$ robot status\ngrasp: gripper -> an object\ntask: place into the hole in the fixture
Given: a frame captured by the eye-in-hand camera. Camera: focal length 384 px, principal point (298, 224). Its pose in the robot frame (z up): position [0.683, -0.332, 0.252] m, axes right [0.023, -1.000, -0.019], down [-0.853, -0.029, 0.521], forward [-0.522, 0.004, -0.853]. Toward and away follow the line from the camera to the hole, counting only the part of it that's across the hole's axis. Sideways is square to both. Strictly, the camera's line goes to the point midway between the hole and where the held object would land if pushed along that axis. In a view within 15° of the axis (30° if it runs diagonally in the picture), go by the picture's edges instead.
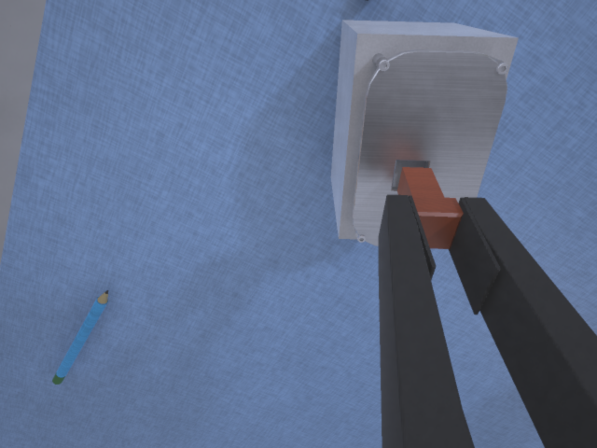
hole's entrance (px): (410, 176)
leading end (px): (413, 179)
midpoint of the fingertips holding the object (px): (429, 219)
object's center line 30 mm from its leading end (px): (429, 222)
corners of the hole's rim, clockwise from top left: (396, 160), (429, 161), (423, 190), (392, 189)
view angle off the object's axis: 35 degrees
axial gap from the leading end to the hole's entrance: 3.5 mm
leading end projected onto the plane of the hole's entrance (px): (411, 176)
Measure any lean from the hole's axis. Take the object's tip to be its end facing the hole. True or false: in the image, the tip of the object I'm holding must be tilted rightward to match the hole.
False
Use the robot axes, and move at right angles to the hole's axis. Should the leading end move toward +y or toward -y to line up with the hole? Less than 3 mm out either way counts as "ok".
ok
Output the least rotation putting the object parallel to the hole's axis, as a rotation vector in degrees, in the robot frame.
[1, 8, 0]
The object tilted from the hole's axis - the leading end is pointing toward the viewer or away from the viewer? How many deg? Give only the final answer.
toward, 6 degrees
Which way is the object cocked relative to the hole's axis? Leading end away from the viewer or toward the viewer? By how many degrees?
toward, 6 degrees
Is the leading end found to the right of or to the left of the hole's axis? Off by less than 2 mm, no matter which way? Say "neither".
neither
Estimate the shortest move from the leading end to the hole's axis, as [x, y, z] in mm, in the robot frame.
[0.1, 0.8, 0.0]
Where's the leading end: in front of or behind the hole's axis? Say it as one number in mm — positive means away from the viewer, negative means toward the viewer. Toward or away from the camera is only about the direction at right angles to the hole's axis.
0.5
